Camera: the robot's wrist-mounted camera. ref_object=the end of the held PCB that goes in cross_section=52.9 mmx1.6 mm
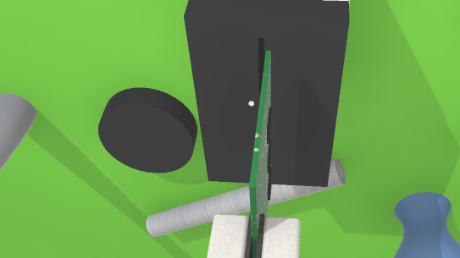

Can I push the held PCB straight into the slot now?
Not yet. Move the held PCB 2.8 mm left and 2.6 mm farther from the camera. Then slide it straight in.
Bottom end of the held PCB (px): (268, 116)
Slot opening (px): (262, 103)
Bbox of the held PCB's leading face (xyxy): [265, 51, 271, 167]
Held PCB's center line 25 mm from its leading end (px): (263, 169)
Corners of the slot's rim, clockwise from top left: (257, 38), (264, 38), (265, 155), (260, 154)
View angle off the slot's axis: 40.8 deg
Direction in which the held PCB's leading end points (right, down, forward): [0.08, -0.79, 0.60]
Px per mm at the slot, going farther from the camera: 2.2
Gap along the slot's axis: 9.0 mm
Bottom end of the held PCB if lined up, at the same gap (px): (260, 120)
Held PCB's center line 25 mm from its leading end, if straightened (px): (263, 169)
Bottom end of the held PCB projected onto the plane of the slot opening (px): (270, 98)
